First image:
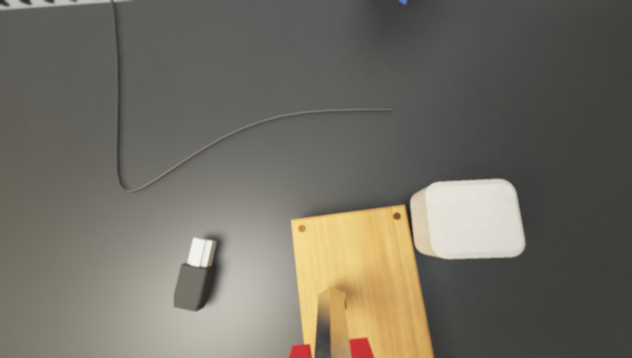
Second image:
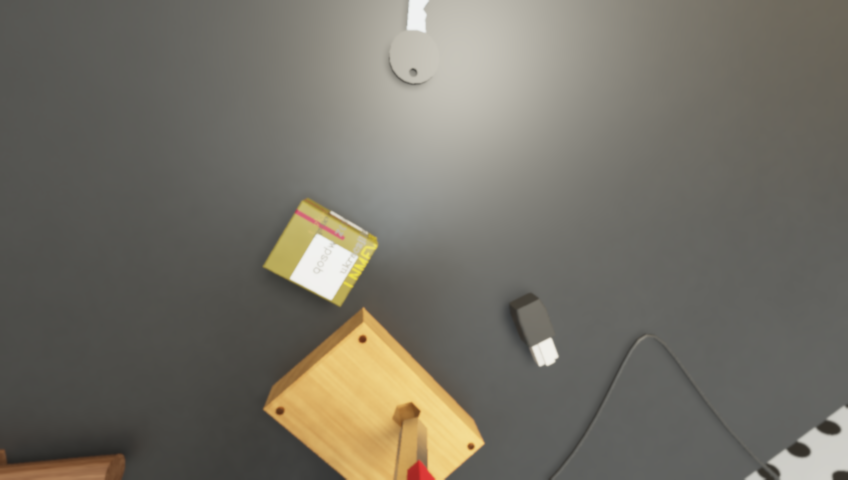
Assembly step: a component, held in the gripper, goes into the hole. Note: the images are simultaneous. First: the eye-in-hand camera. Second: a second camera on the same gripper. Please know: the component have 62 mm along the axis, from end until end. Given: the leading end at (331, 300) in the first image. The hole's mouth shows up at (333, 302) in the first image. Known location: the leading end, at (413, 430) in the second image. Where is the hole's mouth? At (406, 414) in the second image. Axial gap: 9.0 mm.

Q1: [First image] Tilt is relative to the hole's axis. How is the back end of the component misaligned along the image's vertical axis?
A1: Tilted down
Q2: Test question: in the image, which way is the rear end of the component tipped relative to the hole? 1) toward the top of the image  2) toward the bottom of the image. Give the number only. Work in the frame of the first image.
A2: 2
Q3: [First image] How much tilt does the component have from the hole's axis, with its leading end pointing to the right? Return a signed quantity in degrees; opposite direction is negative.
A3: -2
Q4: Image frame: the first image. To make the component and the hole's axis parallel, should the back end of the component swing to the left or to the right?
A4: left
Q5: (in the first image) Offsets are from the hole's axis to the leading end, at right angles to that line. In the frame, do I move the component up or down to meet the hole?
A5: down
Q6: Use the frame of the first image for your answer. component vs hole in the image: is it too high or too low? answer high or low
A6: high
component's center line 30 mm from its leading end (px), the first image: (332, 338)
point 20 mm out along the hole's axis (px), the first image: (332, 313)
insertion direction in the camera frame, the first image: [0.08, 0.20, 0.98]
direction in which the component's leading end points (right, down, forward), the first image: [0.04, -0.05, 1.00]
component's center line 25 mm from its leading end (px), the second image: (411, 461)
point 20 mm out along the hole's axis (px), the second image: (412, 443)
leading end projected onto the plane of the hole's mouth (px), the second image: (410, 418)
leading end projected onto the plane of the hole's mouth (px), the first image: (332, 296)
